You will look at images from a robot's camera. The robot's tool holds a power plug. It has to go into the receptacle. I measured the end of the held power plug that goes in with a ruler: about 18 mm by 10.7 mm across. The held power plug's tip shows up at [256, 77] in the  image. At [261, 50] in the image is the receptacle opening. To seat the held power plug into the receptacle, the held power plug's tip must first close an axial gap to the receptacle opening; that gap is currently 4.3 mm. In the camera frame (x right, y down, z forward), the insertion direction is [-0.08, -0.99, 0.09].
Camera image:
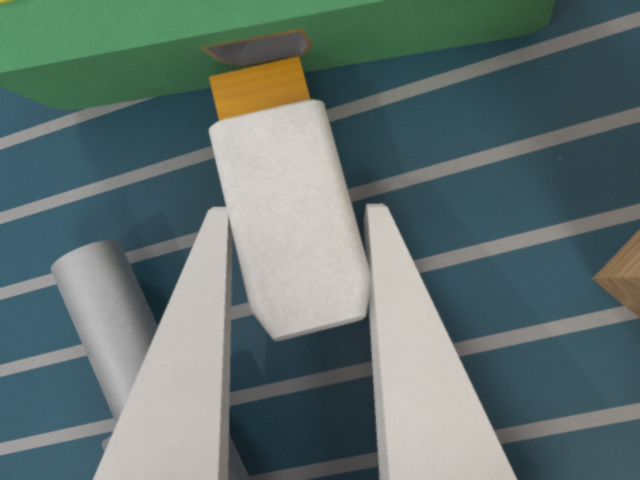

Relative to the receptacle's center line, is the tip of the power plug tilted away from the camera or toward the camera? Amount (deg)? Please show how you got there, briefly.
If it were straight, the power plug would be seen about 71° from end-on
It's seen about 64° from end-on
Its rear end leans 71 - 64 = 7° toward the camera, so its tip points away from the camera
Answer: Away, 7°

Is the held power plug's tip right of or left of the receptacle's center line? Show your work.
Tip at [256, 77], receptacle at [261, 50]
Gap along the axis ≈ 4.3 mm
Pushed straight in, it lands at [254, 57]
Its miss has a component of 7.8 px left
Scale that way ≈ 4.99 px/mm
Offset = 7.8 / 4.99 = 1.6 mm
Answer: Left

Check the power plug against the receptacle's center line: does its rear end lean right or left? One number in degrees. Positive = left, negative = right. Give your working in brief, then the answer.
Tip at [256, 77]
50 mm back along its center line: [316, 317]
If it were straight, that would be at [274, 324]
The difference has a component of 41.7 px right
At about 5.2 px/mm, that's 41.7 / 5.2 = 8.0 mm
Its rear end leans asin(8.0 / 50) = 9° that way, so its tip points left
Answer: -9

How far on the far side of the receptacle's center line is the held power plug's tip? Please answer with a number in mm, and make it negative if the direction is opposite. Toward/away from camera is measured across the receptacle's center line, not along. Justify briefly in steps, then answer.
Tip at [256, 77], receptacle at [261, 50]
Gap along the axis ≈ 4.3 mm
Pushed straight in, it lands at [254, 57]
Its miss has a component of 7.0 px away from the camera
Scale that way ≈ 1.88 px/mm
Offset = 7.0 / 1.88 = 3.7 mm
Answer: +3.7

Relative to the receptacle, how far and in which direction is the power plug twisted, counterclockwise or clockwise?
It's twisted 16° clockwise.

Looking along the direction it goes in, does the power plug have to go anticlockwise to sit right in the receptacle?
Yes

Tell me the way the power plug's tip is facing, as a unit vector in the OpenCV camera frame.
[-0.25, -0.95, 0.19]

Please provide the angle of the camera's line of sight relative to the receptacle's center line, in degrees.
68°
